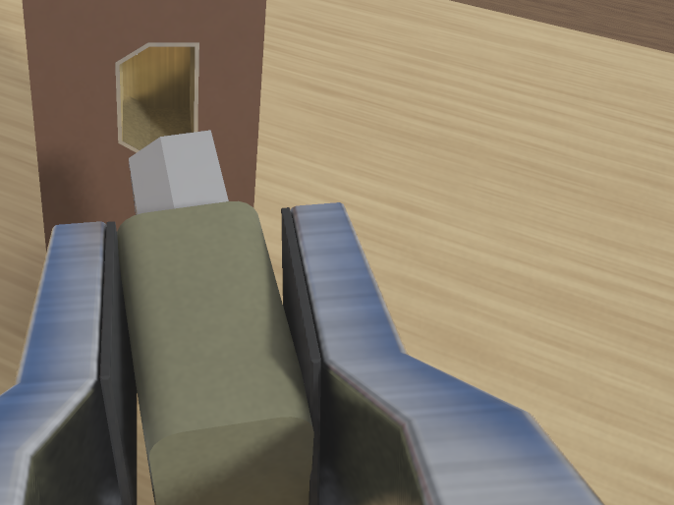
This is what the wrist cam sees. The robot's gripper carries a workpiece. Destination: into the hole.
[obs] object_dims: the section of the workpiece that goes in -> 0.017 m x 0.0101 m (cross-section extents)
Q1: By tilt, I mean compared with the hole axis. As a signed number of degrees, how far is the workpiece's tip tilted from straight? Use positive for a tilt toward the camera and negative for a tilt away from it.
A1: +9°

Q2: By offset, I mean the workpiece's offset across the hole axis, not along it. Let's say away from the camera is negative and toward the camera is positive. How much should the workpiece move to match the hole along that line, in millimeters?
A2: -3.5 mm

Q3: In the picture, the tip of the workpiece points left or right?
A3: left

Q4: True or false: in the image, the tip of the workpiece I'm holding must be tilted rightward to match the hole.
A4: True

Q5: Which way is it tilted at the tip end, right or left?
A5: left

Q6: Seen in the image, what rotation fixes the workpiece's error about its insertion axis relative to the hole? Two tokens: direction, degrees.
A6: clockwise 5

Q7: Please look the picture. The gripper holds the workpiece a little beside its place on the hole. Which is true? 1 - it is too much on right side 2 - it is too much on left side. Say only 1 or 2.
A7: 1

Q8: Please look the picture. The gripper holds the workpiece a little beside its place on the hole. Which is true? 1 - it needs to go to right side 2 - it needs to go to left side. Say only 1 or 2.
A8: 2
